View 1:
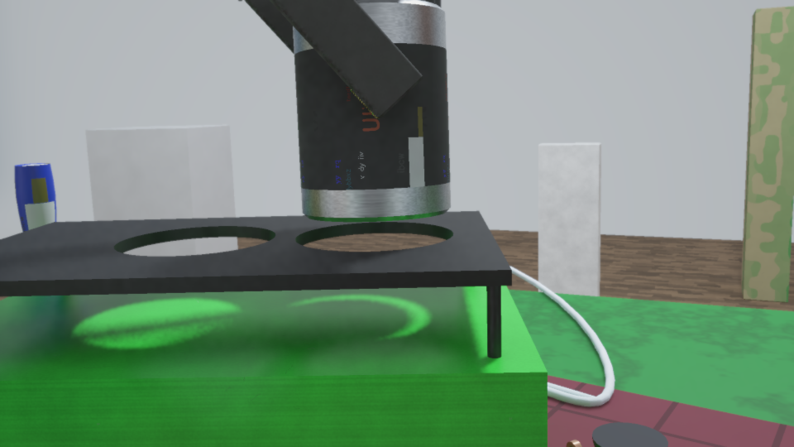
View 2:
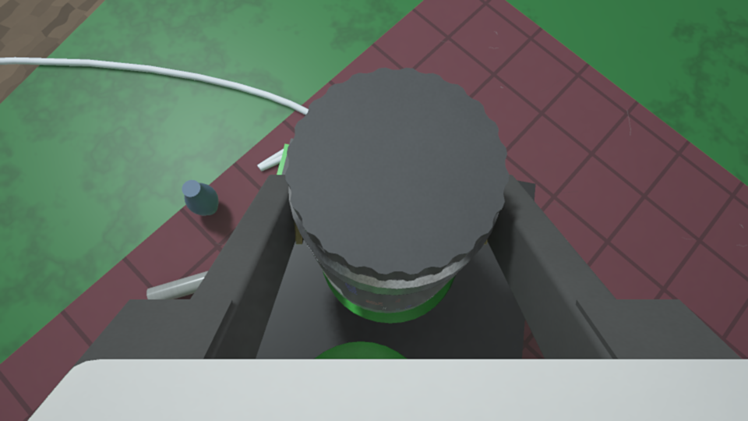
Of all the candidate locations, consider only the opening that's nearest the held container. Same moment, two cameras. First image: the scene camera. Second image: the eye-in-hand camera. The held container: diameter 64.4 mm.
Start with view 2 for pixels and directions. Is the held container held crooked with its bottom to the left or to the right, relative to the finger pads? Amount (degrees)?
0°
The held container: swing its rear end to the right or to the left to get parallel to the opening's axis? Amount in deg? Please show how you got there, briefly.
Bottom at (387, 244)
50 mm back along its center line: (390, 213)
If it were straight, that would be at (397, 214)
The difference has a component of 6.5 px to the left
At about 2.68 px/mm, that's 6.5 / 2.68 = 2.4 mm
Its rear end leans asin(2.4 / 50) = 3° that way, so its bottom points to the right
So: 3° right
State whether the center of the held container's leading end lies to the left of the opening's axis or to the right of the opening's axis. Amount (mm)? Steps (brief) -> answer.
Bottom at (387, 244), opening at (389, 251)
Gap along the axis ≈ 9.1 mm
Pushed straight in, it lands at (385, 248)
Its miss has a component of 3.9 px to the left
Scale that way ≈ 2.02 px/mm
Offset = 3.9 / 2.02 = 1.9 mm
So: 1.9 mm left
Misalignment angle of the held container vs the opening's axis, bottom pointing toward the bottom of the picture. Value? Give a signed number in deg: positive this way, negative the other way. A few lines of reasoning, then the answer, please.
Bottom at (387, 244)
50 mm back along its center line: (390, 213)
If it were straight, that would be at (397, 214)
The difference has a component of 0.2 px toward the top of the picture
At about 2.57 px/mm, that's 0.2 / 2.57 = 0.1 mm
Its rear end leans asin(0.1 / 50) = 0° that way
So: 0
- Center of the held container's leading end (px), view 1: (377, 213)
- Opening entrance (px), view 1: (374, 235)
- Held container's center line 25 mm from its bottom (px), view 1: (374, 156)
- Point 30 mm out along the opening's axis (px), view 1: (371, 166)
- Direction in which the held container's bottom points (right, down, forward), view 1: [0.04, 0.99, 0.10]
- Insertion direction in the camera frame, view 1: [0.03, 0.99, 0.15]
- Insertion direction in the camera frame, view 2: [-0.05, 0.30, 0.95]
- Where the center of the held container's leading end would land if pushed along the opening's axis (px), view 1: (377, 234)
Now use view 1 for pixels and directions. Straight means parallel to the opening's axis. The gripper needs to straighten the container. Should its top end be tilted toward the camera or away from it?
toward
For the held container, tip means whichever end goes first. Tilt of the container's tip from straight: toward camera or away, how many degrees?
Toward, 3°
